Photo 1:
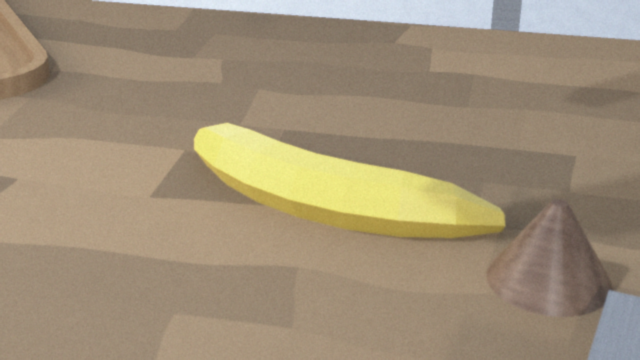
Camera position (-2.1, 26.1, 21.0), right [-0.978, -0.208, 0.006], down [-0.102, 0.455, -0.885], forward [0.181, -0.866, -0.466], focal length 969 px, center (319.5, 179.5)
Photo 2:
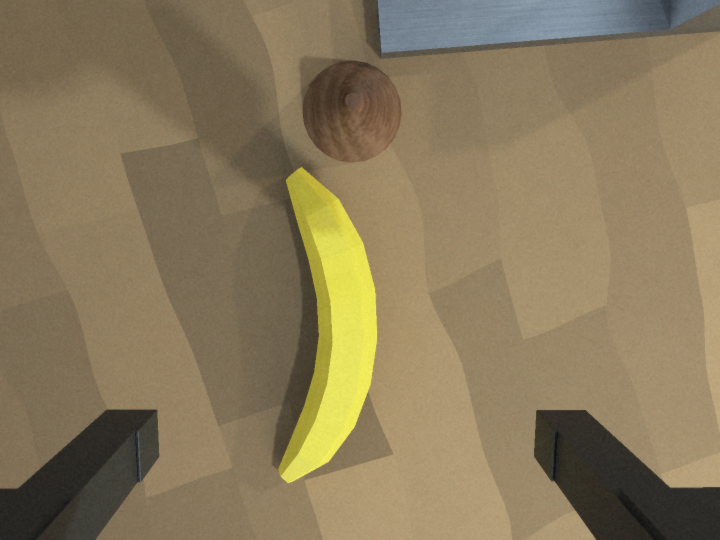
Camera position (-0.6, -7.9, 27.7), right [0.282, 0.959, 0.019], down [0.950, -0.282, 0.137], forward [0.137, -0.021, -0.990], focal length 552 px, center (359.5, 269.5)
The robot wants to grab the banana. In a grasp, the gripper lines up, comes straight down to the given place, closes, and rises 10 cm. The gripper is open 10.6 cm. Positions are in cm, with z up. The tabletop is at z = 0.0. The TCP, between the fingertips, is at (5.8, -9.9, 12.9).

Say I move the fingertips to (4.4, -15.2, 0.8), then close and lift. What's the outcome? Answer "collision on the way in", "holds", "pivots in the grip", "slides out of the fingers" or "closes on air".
collision on the way in

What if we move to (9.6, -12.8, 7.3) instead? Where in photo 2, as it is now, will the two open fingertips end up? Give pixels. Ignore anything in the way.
(169, 479) and (440, 479)
